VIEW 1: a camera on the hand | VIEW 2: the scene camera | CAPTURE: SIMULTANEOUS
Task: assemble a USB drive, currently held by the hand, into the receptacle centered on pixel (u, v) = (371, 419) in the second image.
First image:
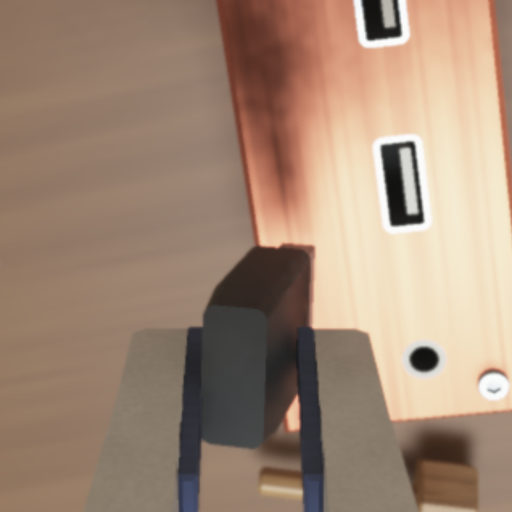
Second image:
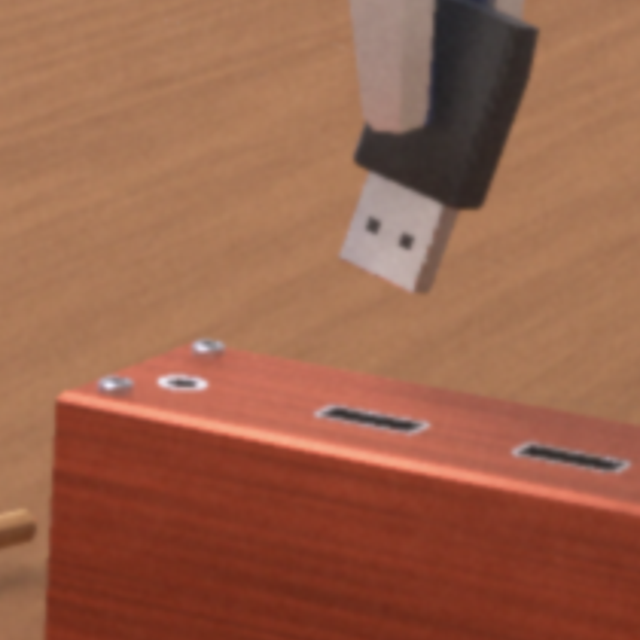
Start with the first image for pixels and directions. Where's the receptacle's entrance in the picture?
x=402, y=184
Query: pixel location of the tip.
x=297, y=289
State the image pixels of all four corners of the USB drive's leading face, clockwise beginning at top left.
x=281, y=241, x=316, y=244, x=312, y=336, x=278, y=332
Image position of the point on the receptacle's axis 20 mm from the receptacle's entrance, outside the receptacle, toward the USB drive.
x=407, y=249
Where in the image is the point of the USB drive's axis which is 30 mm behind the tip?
x=244, y=361
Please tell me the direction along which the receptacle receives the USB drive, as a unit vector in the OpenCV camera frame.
[0.06, -0.32, 0.95]
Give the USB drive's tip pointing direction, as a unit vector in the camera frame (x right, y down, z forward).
[0.22, -0.12, 0.97]
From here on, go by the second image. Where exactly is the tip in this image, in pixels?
x=384, y=276
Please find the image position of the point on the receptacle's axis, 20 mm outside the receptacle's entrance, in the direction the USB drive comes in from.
x=384, y=261
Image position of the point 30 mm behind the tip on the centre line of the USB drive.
x=464, y=49
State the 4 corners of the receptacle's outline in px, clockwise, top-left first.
x=317, y=415, x=335, y=407, x=425, y=424, x=408, y=432
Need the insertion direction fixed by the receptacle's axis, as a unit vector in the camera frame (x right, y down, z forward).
[-0.05, 0.93, 0.37]
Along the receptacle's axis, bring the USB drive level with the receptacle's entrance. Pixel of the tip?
x=374, y=387
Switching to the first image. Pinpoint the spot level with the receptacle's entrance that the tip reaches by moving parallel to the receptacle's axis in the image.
x=300, y=240
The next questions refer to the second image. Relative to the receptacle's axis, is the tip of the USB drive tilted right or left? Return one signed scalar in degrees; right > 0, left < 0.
-15
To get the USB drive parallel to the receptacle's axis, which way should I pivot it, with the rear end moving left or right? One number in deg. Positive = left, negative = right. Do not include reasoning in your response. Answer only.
15
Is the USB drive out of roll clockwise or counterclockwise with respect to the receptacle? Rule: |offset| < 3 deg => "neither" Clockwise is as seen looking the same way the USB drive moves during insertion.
clockwise
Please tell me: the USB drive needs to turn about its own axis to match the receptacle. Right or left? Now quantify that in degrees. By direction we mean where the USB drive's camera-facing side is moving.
right, 8 deg
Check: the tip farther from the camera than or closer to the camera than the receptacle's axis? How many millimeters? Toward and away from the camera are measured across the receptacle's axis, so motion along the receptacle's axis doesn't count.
farther, 16.2 mm
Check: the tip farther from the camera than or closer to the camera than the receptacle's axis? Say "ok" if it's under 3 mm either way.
farther
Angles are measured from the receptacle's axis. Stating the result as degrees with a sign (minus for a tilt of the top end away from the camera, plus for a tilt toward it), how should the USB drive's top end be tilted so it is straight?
+2°
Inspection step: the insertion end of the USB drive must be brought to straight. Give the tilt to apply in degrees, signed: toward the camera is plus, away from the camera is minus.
-2°
